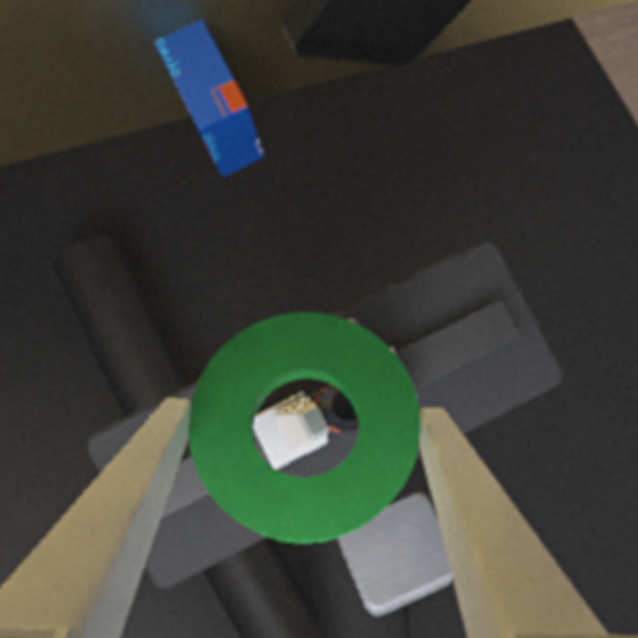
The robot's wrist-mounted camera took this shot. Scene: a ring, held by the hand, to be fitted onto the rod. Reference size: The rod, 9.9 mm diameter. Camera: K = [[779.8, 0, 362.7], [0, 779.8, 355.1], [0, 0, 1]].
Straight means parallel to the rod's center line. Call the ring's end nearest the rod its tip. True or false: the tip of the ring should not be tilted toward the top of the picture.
False
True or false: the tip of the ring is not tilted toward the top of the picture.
True
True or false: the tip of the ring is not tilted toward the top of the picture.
True
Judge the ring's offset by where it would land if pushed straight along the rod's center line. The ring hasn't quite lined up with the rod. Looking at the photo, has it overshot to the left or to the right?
It has overshot to the left.
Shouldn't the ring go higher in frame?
Yes
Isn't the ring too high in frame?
No
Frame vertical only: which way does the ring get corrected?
Toward the top
